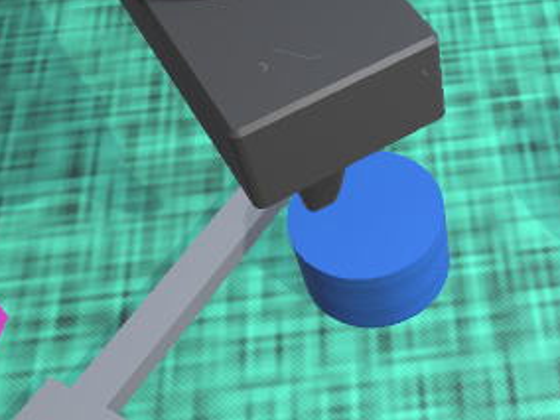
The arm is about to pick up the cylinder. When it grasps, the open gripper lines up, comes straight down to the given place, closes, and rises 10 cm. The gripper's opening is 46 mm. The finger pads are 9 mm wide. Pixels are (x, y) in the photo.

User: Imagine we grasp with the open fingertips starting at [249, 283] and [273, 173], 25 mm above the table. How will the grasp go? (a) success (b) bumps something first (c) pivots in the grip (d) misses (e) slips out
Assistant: d
